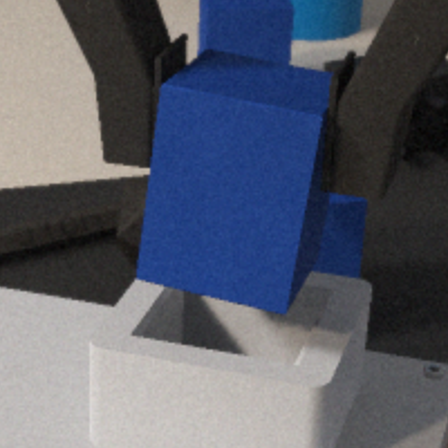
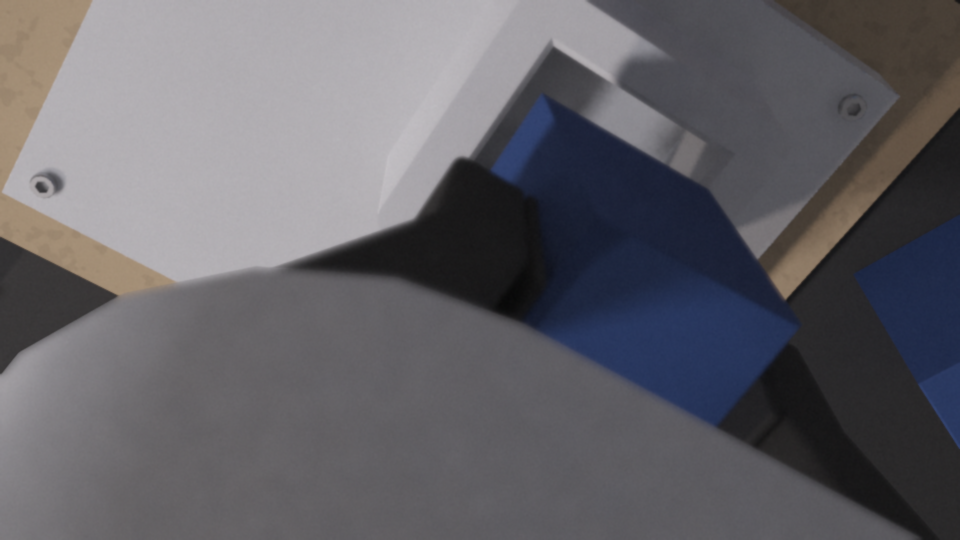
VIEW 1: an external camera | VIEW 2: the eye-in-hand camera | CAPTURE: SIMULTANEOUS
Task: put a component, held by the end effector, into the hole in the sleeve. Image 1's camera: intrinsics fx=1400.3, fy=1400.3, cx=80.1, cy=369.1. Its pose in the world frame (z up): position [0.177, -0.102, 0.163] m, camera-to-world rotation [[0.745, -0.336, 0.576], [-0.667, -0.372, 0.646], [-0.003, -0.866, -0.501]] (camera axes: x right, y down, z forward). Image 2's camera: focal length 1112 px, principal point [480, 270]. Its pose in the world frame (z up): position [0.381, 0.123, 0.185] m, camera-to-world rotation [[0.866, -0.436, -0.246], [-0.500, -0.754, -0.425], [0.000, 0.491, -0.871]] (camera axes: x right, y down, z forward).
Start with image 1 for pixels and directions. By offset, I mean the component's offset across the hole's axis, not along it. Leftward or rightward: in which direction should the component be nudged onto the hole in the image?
Rightward
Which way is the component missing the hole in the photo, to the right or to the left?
It's missing it to the left.
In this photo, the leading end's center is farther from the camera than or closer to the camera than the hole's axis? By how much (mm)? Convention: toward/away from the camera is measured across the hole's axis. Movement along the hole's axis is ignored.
Closer, 2 mm
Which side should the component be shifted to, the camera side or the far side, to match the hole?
The far side, 2 mm.
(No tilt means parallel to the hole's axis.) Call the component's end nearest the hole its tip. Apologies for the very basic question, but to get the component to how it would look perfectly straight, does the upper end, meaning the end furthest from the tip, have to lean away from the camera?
No
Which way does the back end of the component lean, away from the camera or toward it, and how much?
Away from the camera, 3 degrees.
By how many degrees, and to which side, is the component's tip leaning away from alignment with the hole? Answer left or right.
6 degrees, left
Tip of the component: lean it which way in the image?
Right
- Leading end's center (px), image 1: [229, 270]
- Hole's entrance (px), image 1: [235, 311]
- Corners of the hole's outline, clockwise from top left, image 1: [184, 268], [328, 291], [293, 361], [137, 333]
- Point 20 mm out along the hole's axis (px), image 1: [241, 216]
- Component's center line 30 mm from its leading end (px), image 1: [254, 117]
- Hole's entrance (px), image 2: [580, 184]
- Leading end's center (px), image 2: [569, 223]
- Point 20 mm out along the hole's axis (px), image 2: [592, 249]
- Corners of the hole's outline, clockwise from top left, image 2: [554, 48], [724, 156], [603, 305], [440, 212]
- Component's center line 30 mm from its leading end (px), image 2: [615, 337]
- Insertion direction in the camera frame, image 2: [0.00, -0.49, 0.87]
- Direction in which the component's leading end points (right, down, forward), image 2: [-0.11, -0.48, 0.87]
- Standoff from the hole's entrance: 10 mm
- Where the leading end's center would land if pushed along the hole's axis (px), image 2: [564, 193]
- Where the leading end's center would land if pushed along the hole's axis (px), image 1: [226, 316]
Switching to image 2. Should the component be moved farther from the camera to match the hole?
No
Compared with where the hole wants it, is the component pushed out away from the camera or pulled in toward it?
Pushed out
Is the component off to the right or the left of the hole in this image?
The left
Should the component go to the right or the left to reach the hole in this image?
The right
